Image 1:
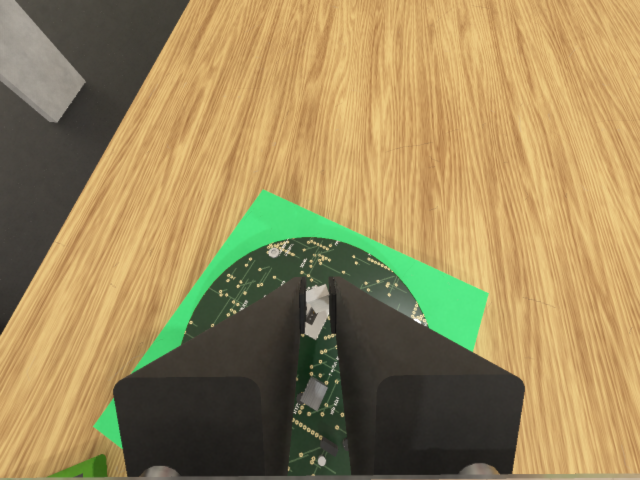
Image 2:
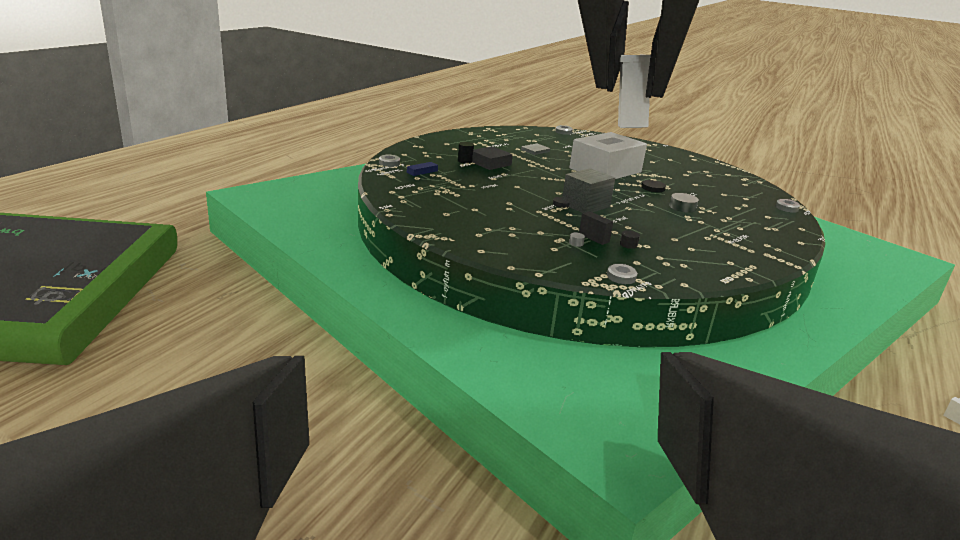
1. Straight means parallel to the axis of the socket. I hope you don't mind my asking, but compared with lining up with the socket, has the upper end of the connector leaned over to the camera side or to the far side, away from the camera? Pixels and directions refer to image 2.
Far side
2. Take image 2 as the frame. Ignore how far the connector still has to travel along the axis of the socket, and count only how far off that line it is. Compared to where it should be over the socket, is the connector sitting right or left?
right
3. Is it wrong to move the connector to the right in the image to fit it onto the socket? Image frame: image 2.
Yes
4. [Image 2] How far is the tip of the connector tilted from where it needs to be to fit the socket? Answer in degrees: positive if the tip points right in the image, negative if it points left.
+8°
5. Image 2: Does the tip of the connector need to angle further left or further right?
Further left
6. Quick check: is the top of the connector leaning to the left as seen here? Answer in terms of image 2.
Yes.
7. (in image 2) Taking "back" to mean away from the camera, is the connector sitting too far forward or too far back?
too far back
